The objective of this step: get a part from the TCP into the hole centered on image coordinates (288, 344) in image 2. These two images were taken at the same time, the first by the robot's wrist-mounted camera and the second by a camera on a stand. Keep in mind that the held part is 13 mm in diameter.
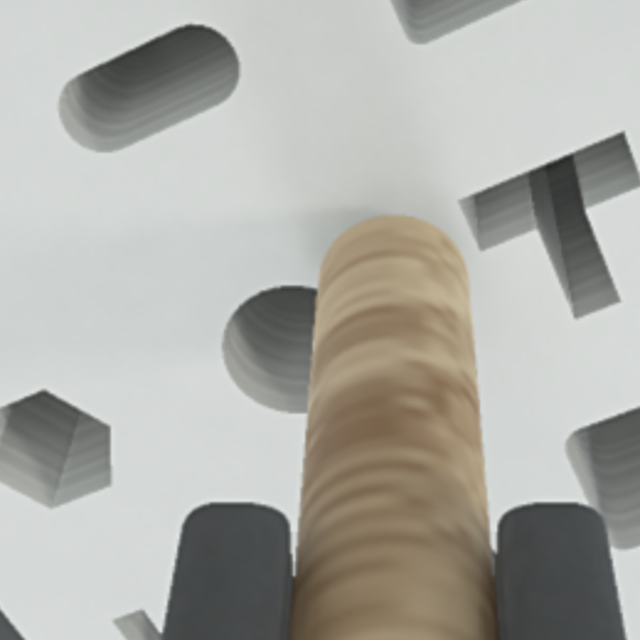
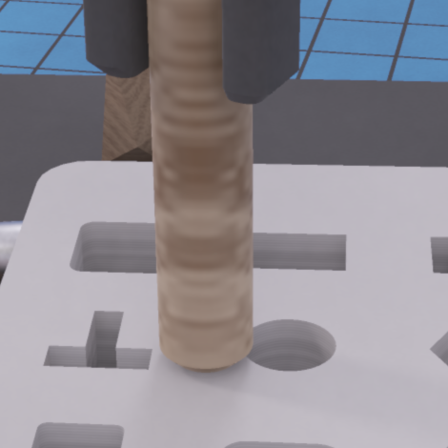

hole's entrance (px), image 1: [295, 351]
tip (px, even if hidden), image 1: [393, 274]
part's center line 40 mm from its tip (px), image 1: [393, 559]
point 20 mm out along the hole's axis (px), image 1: [282, 479]
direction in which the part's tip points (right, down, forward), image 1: [0.00, -0.63, 0.77]
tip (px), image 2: [206, 354]
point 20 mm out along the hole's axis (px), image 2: [290, 219]
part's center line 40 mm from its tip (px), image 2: [201, 90]
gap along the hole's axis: 0.1 mm
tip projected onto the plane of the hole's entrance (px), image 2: [206, 355]
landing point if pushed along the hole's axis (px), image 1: [393, 273]
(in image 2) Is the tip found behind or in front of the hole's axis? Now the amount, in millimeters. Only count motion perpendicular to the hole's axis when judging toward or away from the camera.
in front, 2.7 mm
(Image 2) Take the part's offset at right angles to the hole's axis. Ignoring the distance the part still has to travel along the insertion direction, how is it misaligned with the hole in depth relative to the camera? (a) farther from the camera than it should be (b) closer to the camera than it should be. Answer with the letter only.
b
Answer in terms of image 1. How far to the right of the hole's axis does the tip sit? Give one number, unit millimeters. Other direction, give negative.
8.3
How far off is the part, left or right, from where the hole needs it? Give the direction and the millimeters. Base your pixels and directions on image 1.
8.3 mm right
